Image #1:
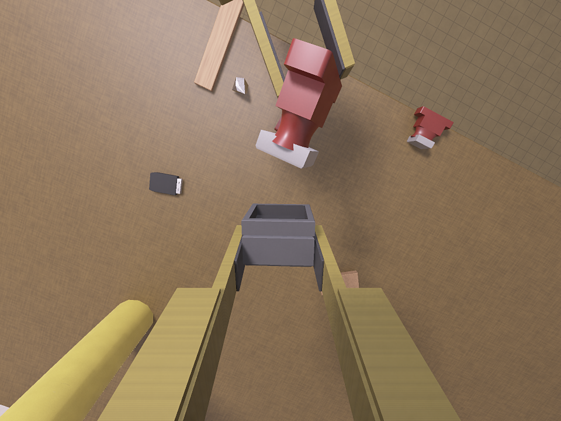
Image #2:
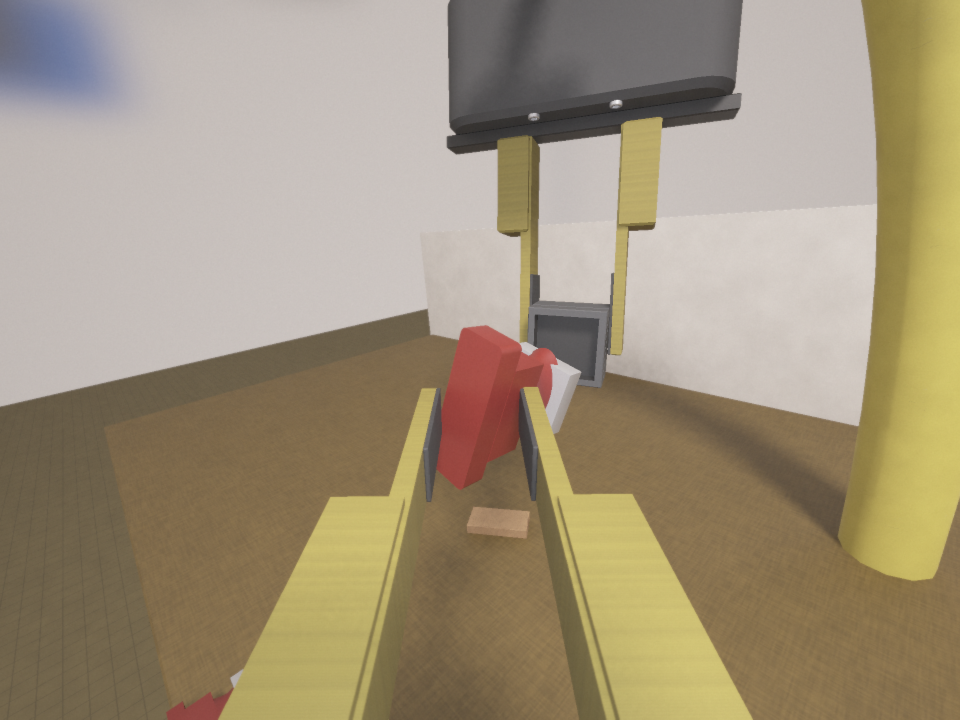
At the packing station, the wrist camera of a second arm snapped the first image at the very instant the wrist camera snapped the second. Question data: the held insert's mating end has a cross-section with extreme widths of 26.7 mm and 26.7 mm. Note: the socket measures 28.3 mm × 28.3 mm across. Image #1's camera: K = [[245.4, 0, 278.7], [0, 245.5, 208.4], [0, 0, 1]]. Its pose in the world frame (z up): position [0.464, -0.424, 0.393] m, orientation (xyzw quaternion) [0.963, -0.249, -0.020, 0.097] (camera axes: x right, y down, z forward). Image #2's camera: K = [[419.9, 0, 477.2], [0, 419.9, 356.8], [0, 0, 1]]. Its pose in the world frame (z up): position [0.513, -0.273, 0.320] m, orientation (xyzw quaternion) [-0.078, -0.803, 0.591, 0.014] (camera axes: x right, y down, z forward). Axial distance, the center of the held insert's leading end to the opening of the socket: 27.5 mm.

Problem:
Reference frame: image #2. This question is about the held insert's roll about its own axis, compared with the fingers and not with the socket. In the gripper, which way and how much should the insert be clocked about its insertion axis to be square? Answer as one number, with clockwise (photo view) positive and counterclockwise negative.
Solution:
-20°

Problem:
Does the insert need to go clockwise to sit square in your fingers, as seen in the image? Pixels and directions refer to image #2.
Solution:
No

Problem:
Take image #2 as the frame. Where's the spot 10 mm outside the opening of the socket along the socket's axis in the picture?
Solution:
[560, 352]

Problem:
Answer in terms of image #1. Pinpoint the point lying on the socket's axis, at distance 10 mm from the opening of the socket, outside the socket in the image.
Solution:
[279, 192]

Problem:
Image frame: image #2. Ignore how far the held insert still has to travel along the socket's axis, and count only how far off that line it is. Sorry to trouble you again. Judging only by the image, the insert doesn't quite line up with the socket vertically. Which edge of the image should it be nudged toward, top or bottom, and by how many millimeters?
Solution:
Top, 9 mm

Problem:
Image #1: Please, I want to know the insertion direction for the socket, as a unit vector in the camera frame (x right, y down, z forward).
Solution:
[0.00, 0.97, 0.25]

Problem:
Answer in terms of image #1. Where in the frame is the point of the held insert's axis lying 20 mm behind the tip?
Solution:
[300, 121]

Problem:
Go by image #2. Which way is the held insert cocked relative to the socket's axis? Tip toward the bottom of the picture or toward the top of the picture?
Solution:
Down

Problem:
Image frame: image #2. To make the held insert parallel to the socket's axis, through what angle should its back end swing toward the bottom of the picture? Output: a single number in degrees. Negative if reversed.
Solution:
4

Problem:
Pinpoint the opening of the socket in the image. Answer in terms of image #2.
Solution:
[564, 347]

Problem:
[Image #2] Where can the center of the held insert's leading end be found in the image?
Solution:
[544, 385]

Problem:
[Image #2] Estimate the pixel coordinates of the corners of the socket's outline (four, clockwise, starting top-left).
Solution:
[534, 314], [599, 318], [594, 380], [532, 373]

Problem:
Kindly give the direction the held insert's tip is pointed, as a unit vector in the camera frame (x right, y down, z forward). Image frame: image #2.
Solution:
[0.68, -0.13, 0.72]

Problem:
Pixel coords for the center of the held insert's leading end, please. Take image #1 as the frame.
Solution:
[285, 157]

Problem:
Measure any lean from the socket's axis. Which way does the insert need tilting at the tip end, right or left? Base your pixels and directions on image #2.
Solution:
Left

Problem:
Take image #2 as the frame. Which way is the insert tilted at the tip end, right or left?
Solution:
Right

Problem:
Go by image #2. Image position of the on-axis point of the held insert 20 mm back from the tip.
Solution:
[513, 395]

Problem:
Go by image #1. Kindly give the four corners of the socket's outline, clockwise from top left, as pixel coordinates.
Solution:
[256, 204], [304, 205], [308, 219], [249, 218]

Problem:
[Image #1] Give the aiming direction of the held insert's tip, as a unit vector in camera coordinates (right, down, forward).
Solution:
[-0.37, 0.88, 0.32]

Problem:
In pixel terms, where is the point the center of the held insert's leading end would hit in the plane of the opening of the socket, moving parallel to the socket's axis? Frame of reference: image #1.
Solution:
[285, 207]

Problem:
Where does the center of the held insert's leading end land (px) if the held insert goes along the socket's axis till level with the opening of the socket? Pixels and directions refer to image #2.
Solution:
[557, 366]

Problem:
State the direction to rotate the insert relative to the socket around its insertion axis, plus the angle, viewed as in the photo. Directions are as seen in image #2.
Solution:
counterclockwise, 16°

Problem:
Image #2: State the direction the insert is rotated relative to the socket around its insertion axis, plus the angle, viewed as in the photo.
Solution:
clockwise, 16°

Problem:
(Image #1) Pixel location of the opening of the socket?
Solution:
[279, 211]

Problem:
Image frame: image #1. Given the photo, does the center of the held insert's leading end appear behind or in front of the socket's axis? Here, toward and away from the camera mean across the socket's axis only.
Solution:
Behind

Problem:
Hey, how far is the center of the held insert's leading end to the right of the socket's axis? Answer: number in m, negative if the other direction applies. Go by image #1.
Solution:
0.003
